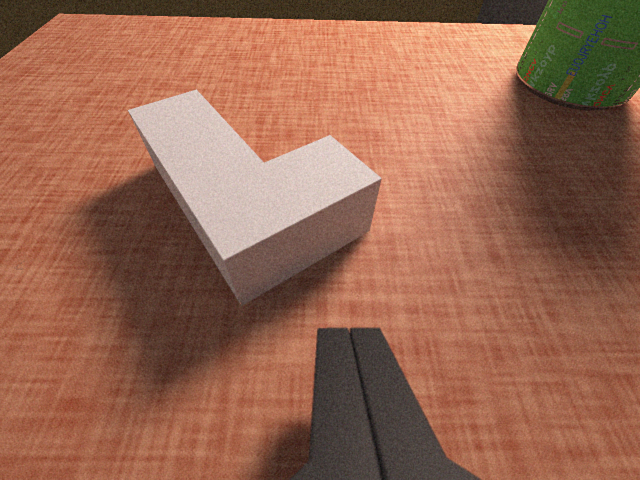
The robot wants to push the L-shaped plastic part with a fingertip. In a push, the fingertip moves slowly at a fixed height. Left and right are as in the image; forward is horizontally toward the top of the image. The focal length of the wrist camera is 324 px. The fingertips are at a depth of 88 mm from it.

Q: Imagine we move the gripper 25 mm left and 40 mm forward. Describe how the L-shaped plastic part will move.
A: It slides along with almost no turn.
